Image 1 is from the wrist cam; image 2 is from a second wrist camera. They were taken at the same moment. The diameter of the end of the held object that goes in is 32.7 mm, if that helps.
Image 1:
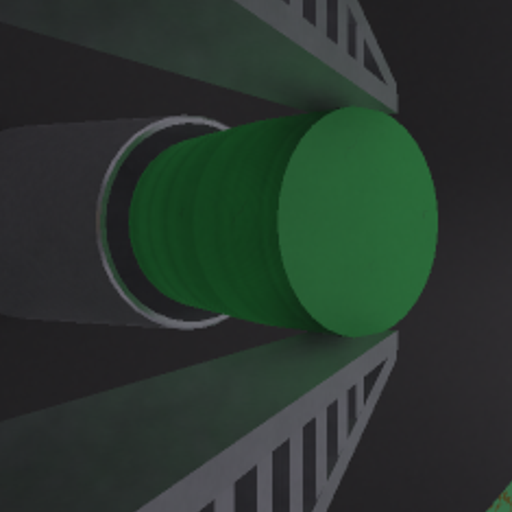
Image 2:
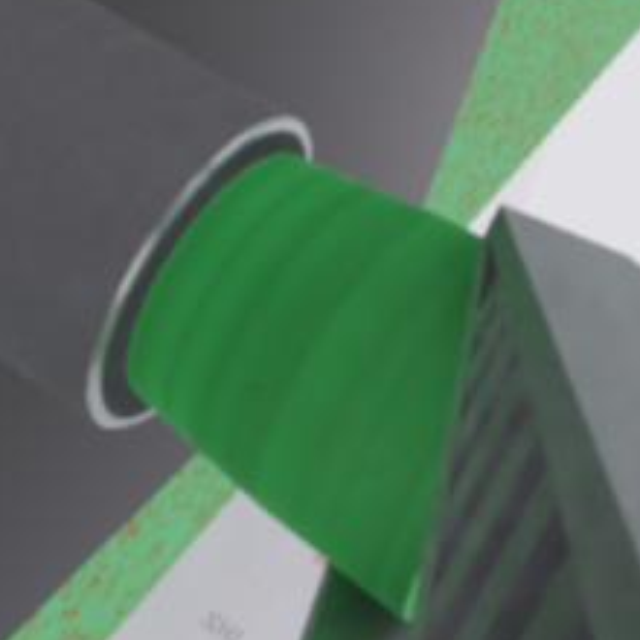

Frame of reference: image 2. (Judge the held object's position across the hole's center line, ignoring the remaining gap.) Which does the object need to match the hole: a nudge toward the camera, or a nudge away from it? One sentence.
It needs a nudge toward the camera.
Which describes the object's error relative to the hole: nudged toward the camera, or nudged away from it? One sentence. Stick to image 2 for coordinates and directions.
It's nudged away from the camera.
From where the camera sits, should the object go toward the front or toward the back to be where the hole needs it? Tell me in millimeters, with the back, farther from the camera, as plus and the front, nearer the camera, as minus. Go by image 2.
-1 mm
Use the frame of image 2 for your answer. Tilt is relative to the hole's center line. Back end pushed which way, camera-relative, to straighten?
Away from the camera.
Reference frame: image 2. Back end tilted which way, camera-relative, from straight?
Toward the camera.
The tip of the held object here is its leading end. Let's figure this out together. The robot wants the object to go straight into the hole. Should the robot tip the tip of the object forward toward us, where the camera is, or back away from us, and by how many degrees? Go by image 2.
Forward toward us, 2 degrees.
